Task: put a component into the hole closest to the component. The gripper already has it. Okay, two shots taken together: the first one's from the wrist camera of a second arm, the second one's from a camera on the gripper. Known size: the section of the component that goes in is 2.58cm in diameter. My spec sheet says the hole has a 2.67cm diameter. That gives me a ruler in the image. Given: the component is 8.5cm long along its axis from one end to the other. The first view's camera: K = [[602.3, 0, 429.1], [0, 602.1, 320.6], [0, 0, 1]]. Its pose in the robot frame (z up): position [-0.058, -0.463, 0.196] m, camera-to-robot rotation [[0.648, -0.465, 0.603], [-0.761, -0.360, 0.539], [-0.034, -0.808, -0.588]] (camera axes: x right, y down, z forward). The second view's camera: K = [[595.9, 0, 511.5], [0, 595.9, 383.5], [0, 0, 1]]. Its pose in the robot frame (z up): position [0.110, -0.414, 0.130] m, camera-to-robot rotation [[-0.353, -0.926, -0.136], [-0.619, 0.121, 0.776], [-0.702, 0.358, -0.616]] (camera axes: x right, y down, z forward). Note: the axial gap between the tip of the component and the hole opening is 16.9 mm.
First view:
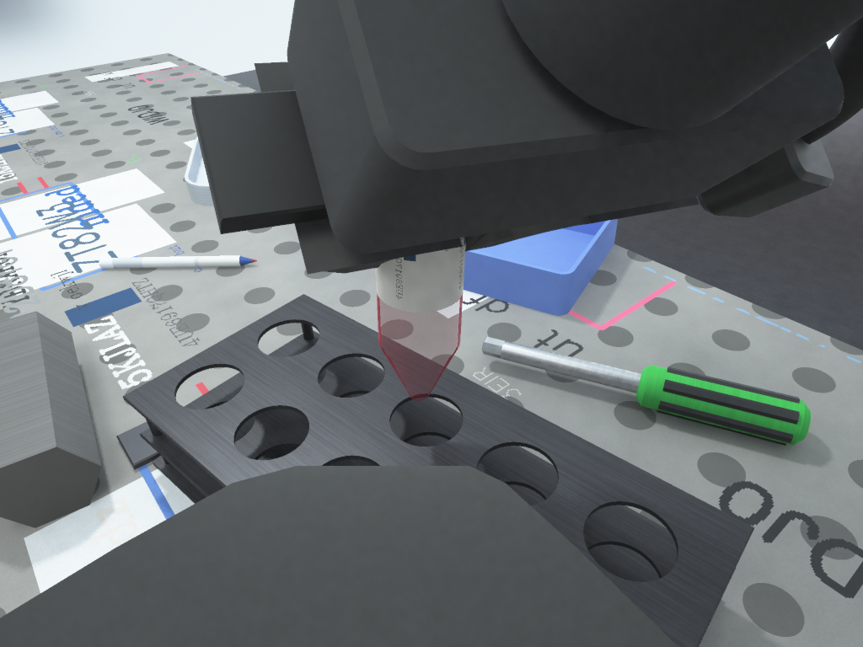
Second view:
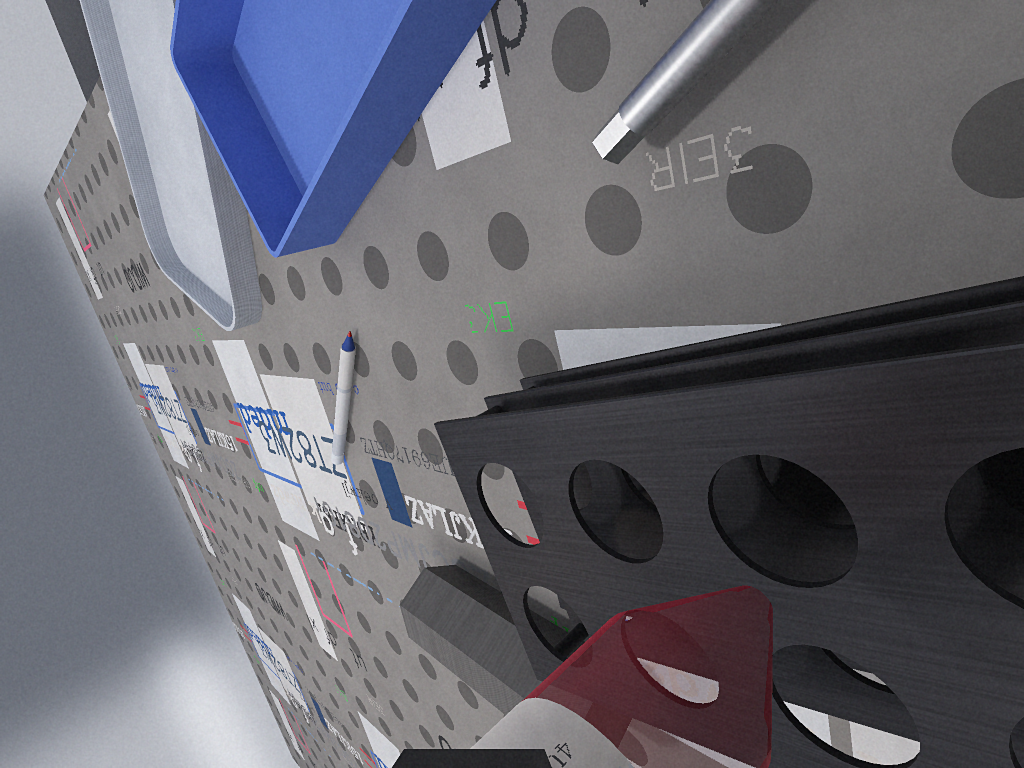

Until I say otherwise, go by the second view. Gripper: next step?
Swing the component's back end 3 degrees farther from the camera, pivoting on its tip. Shift the component 5 mm left and 2 mm closer to the camera. Then push it straight in.
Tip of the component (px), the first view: (419, 394)
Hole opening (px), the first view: (426, 418)
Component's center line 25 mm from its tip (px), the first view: (419, 334)
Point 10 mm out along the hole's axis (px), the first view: (425, 398)
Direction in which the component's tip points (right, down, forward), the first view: [-0.01, 0.82, 0.57]
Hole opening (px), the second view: (776, 521)
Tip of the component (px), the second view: (753, 603)
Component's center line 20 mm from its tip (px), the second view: (688, 681)
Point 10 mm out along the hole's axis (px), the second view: (751, 551)
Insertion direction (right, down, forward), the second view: [0.70, -0.36, 0.62]
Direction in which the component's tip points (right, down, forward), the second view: [0.71, -0.31, 0.64]
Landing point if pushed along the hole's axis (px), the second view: (796, 548)
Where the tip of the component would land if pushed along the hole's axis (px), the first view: (421, 429)
